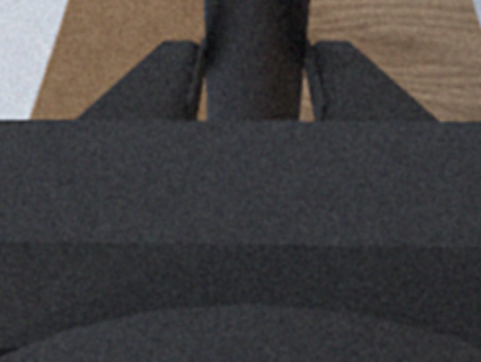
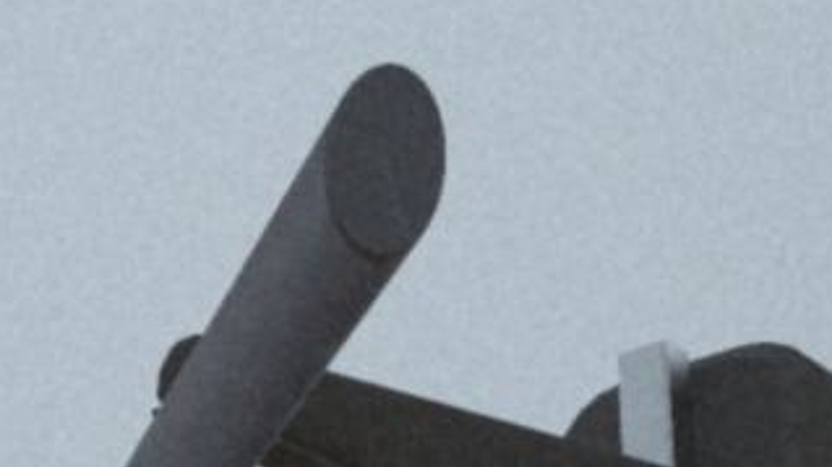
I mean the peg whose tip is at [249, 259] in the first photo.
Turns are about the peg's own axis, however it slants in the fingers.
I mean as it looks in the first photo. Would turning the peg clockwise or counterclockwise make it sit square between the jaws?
clockwise

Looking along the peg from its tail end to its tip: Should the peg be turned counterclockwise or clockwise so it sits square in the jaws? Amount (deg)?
clockwise, 7°

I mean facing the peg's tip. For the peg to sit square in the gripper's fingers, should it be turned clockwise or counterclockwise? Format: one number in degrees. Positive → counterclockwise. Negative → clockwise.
+7

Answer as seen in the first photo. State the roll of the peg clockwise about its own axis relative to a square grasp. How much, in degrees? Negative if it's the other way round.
-7
